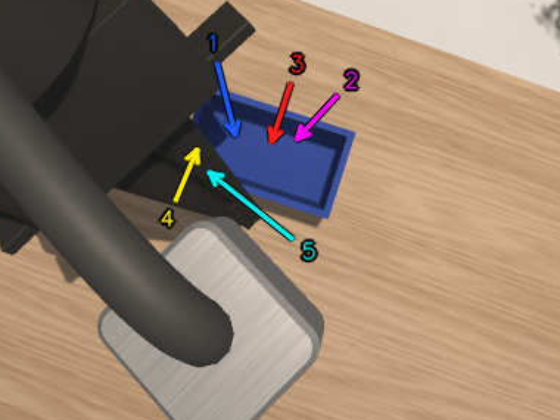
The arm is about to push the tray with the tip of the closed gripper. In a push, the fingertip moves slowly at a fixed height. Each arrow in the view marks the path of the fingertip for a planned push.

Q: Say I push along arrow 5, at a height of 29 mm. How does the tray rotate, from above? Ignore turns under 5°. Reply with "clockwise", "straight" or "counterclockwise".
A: clockwise

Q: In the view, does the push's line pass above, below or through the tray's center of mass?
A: Below it

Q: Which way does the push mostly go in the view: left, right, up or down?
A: left

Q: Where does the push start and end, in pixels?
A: From (292, 238) to (209, 172)
